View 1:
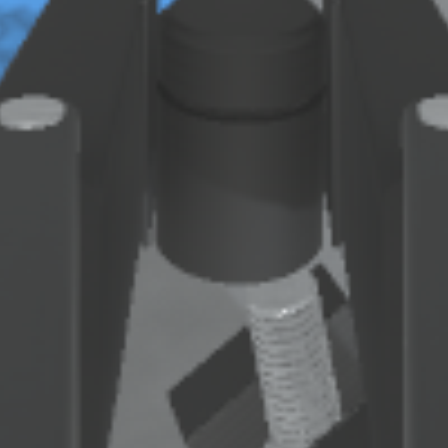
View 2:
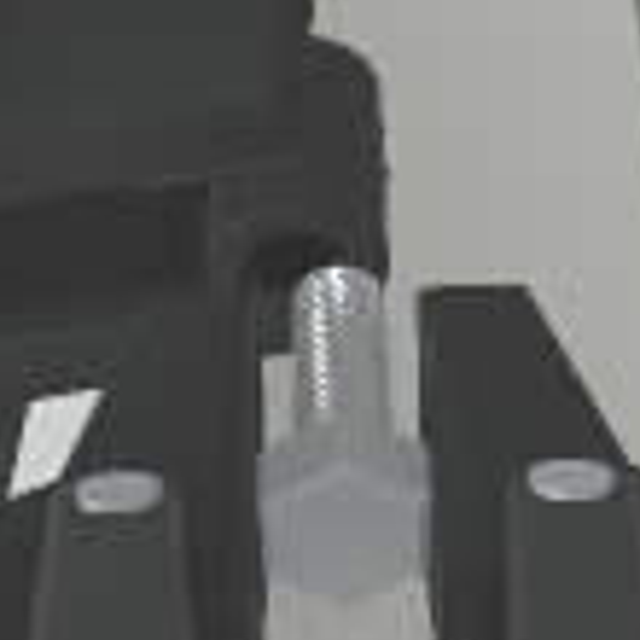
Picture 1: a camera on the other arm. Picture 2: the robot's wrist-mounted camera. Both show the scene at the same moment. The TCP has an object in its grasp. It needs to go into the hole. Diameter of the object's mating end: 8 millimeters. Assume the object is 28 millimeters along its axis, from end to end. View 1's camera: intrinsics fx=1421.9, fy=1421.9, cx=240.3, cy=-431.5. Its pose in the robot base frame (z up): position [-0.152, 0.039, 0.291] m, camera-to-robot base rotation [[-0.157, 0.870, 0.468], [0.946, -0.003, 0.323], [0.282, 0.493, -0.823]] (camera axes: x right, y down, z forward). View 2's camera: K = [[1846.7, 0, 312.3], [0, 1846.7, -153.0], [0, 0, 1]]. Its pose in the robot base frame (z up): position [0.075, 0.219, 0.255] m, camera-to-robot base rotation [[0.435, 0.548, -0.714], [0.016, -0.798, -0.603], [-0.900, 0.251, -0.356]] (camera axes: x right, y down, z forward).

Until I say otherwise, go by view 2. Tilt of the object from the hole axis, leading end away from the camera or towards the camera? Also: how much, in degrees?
Away, 12°
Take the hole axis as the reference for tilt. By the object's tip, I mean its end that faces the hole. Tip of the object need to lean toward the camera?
Yes
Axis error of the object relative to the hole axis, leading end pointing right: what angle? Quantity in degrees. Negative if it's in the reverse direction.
0
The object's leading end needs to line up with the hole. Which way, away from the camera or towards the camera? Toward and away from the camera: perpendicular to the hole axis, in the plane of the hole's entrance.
Away
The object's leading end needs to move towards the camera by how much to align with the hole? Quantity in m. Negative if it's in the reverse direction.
-0.006
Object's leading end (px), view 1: [279, 287]
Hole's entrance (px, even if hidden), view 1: [238, 238]
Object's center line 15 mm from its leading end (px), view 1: [304, 414]
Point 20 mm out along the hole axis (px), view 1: [234, 427]
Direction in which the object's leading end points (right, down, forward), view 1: [-0.18, -0.98, -0.13]
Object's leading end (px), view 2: [338, 300]
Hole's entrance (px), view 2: [297, 271]
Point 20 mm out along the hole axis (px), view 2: [296, 459]
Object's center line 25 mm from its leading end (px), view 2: [345, 517]
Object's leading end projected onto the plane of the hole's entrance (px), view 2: [337, 228]
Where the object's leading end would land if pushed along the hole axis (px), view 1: [281, 212]
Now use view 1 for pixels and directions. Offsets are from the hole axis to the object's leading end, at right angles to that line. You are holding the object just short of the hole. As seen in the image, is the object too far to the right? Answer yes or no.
Yes
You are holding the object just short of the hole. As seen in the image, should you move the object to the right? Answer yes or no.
No
